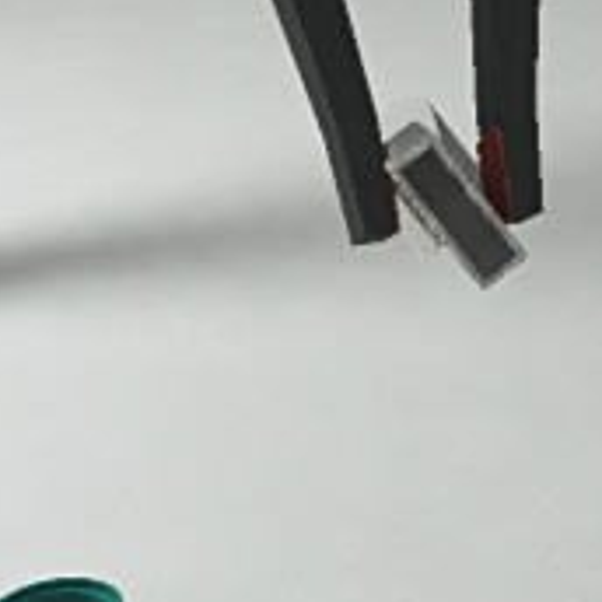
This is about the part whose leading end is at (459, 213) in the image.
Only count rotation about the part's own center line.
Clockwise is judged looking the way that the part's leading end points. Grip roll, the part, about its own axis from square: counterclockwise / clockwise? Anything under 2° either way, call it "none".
Clockwise
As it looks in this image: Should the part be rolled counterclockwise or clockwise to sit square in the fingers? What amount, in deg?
32° clockwise
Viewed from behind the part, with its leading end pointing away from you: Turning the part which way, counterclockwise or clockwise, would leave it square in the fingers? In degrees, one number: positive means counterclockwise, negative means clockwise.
32
